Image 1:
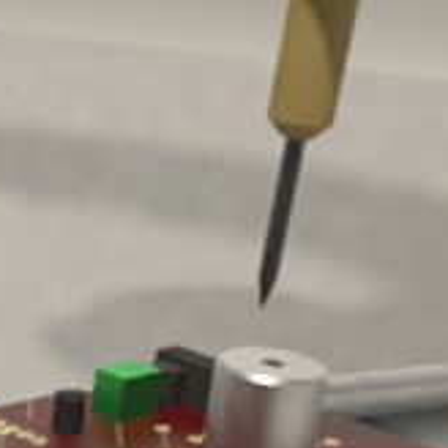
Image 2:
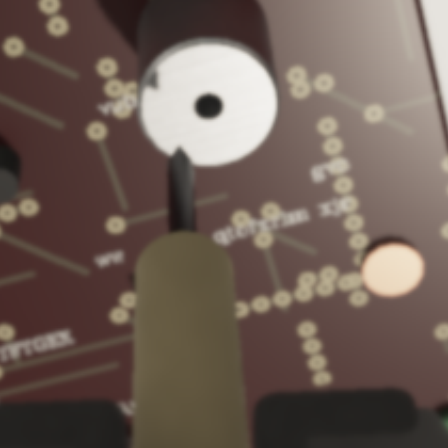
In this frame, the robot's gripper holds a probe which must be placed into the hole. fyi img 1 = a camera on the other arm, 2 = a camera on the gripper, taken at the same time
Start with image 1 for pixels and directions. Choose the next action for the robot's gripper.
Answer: Shift the probe 2 mm right and 1 mm closer to the camera. Then guide it straight in.
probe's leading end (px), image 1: (261, 307)
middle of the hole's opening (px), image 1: (272, 363)
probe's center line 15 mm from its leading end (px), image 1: (293, 149)
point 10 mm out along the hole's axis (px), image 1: (290, 261)
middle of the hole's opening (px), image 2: (208, 106)
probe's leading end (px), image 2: (179, 146)
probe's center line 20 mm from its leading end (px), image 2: (184, 294)
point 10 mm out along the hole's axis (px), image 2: (213, 173)
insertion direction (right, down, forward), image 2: [0.00, -0.57, 0.82]
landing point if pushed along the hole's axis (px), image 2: (177, 114)
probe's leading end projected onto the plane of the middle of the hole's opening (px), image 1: (253, 356)
